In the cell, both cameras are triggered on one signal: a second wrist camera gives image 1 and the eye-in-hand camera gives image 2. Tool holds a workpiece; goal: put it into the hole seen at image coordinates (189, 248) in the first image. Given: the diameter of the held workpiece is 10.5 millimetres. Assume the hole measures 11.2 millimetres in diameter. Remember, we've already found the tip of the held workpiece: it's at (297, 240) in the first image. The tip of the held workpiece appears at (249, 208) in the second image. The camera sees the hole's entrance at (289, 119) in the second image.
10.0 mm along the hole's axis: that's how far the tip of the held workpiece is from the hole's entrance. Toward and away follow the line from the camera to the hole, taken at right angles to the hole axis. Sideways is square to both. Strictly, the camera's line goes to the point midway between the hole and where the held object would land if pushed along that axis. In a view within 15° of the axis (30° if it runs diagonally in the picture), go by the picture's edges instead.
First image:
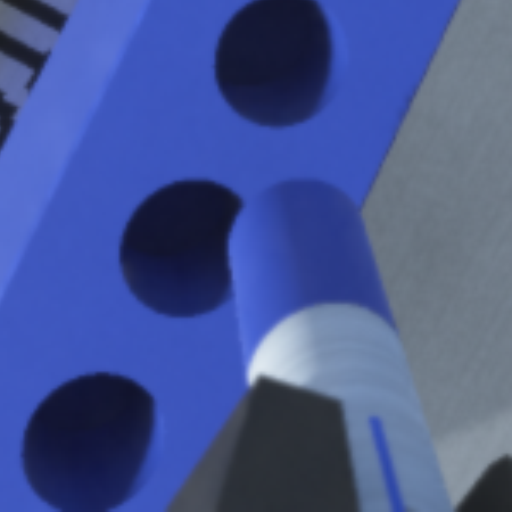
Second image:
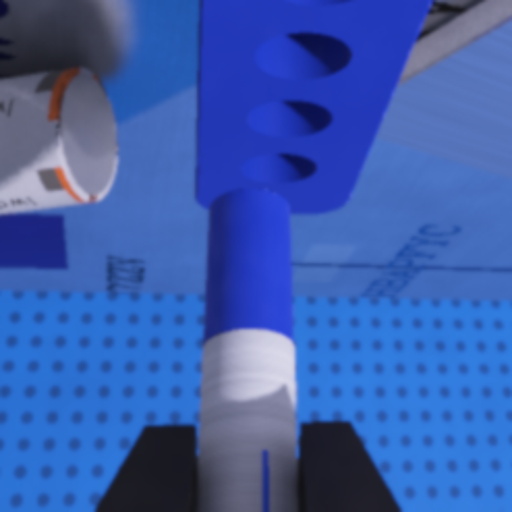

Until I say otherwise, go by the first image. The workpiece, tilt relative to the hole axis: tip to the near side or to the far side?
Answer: near side
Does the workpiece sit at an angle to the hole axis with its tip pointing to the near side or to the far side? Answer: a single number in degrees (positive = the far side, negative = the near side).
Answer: -7
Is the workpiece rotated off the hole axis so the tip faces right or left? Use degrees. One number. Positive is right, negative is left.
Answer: 9
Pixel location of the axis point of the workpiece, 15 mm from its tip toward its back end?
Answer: (321, 346)
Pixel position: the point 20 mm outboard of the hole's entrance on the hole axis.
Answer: (226, 335)
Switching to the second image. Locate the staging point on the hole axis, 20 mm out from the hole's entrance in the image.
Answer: (292, 272)
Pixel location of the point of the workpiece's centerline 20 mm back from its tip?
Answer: (248, 360)
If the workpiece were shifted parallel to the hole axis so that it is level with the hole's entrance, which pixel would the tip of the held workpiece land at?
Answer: (250, 137)
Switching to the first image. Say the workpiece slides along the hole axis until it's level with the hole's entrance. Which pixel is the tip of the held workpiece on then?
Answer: (274, 203)
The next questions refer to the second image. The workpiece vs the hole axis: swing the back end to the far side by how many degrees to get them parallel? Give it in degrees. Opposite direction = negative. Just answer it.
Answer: 11
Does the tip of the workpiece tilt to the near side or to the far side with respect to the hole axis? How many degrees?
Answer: far side, 11°
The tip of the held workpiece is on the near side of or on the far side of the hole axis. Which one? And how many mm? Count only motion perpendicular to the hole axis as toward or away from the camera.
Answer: far side, 5.4 mm
